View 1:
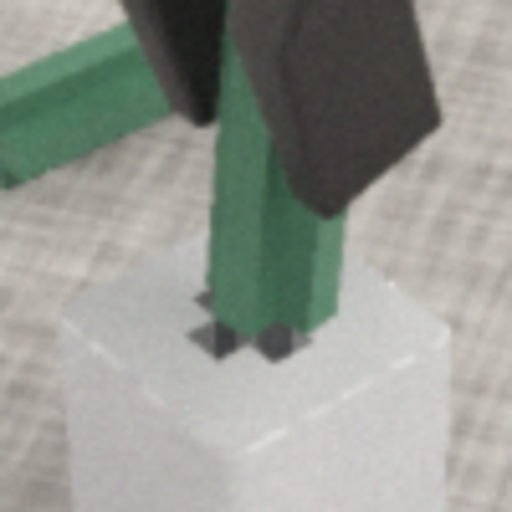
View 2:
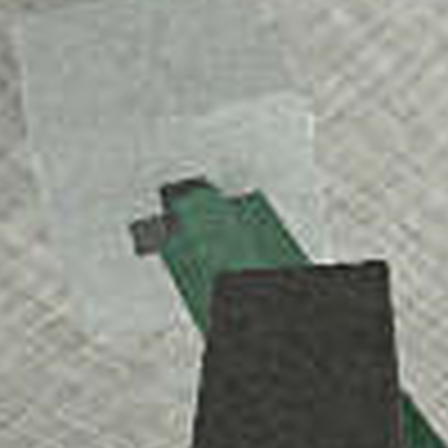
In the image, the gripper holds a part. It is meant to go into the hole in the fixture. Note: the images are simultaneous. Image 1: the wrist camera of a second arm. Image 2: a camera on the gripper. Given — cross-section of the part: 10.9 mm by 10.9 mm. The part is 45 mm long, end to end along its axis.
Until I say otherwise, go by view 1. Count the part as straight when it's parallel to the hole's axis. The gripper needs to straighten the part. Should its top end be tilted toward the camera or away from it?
toward
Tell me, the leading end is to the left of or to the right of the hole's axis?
right
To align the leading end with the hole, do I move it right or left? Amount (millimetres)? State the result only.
left, 1.6 mm
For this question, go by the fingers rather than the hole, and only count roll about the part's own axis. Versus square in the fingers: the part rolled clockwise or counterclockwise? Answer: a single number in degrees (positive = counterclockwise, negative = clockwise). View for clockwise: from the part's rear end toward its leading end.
14
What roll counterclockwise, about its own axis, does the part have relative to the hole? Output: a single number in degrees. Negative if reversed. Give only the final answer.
14
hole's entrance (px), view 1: [252, 319]
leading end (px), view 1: [270, 299]
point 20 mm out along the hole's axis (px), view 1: [247, 131]
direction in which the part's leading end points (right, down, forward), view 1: [-0.06, 0.79, 0.61]
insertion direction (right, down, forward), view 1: [0.03, 0.75, 0.66]
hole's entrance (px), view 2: [192, 226]
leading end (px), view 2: [215, 231]
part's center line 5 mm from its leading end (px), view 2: [235, 263]
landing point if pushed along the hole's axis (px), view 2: [212, 222]
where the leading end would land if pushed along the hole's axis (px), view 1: [270, 311]
